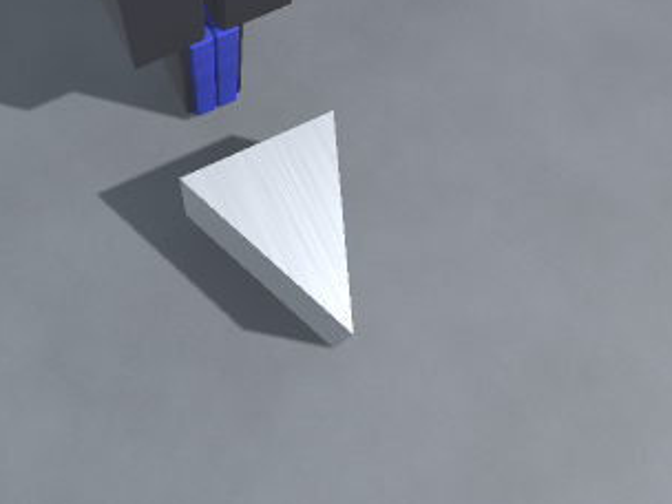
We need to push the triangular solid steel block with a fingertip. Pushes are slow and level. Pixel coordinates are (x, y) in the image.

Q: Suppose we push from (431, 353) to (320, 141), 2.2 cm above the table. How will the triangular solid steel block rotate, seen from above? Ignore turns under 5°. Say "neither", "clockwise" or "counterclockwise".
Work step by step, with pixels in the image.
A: In the image, it goes mostly up.
The center of mass is at (283, 222). Projected to the push's height, it's at (285, 214).
The push's line passes right of the center of mass.
Pushing up, right of the center of mass, turns it counterclockwise.
Answer: counterclockwise
